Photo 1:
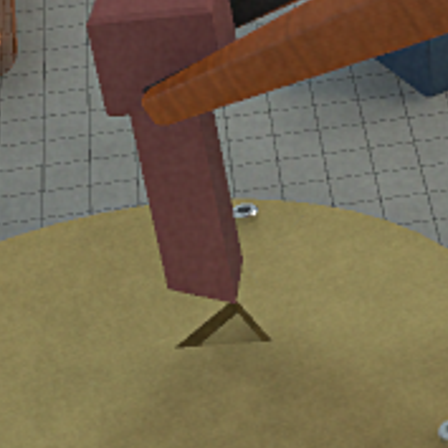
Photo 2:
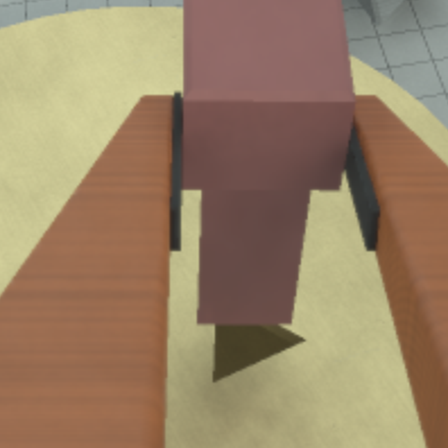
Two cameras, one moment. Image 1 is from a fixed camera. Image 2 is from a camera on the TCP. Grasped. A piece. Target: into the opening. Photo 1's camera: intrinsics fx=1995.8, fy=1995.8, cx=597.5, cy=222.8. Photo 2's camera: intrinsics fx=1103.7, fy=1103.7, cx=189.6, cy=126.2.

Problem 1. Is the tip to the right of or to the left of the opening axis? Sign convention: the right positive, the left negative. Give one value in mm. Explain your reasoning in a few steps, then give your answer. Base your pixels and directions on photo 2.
Tip at (243, 303), opening at (245, 337)
Gap along the axis ≈ 10.7 mm
Pushed straight in, it lands at (240, 335)
Its miss has a component of 5.2 px to the left
Scale that way ≈ 5.46 px/mm
Offset = 5.2 / 5.46 = 1.0 mm
So: -1.0
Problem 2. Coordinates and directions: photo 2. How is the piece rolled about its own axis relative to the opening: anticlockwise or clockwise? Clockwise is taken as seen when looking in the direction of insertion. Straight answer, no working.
clockwise
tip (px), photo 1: (216, 286)
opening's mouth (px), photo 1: (227, 328)
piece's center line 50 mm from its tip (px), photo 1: (169, 58)
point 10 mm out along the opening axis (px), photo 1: (218, 286)
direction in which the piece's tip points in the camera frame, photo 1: [0.07, 0.86, 0.51]
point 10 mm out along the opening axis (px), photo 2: (248, 306)
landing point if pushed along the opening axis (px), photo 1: (225, 331)
